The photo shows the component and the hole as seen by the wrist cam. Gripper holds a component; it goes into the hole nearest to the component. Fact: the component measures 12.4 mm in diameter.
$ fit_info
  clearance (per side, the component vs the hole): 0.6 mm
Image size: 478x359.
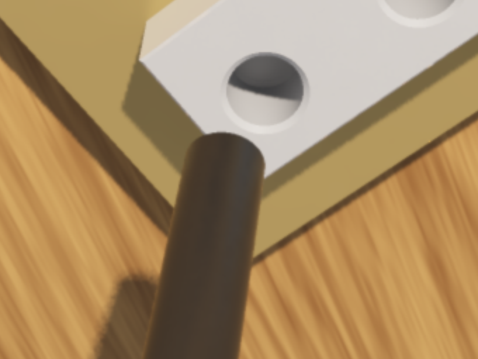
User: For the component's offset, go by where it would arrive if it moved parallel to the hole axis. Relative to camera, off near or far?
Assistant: Near
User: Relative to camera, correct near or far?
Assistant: Far
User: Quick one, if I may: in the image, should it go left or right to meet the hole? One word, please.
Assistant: right
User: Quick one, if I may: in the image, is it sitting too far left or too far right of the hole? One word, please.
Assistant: left
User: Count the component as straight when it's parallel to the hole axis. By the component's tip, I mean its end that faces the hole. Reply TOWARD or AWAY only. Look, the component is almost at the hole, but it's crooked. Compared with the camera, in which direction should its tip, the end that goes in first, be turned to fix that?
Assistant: AWAY
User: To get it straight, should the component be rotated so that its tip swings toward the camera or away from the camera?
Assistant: Away from the camera
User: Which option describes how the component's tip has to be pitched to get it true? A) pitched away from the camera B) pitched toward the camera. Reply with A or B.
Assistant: A
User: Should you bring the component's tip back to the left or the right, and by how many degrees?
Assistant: The left, 6°
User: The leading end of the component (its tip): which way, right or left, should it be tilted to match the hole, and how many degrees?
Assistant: Left, 6°
